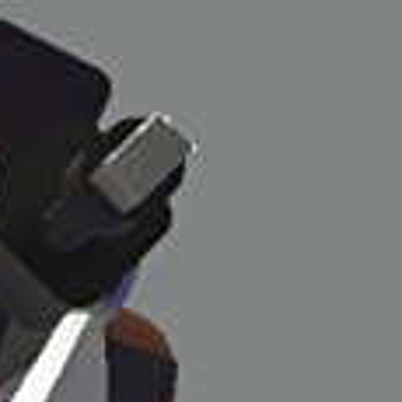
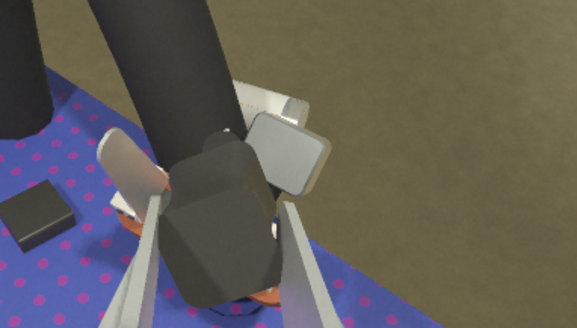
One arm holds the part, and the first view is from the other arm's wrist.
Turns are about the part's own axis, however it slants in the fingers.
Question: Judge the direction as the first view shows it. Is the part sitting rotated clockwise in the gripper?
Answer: Yes
